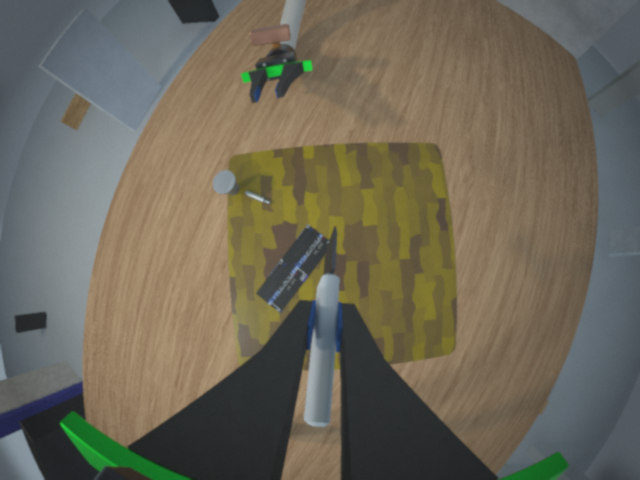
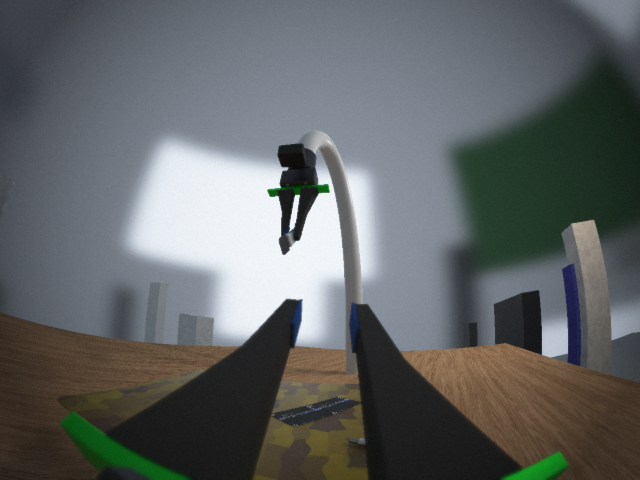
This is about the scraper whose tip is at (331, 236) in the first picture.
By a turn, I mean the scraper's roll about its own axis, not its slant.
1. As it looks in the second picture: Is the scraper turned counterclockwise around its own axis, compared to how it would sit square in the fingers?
Yes

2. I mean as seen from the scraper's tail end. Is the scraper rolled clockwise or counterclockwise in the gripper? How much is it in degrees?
11° clockwise
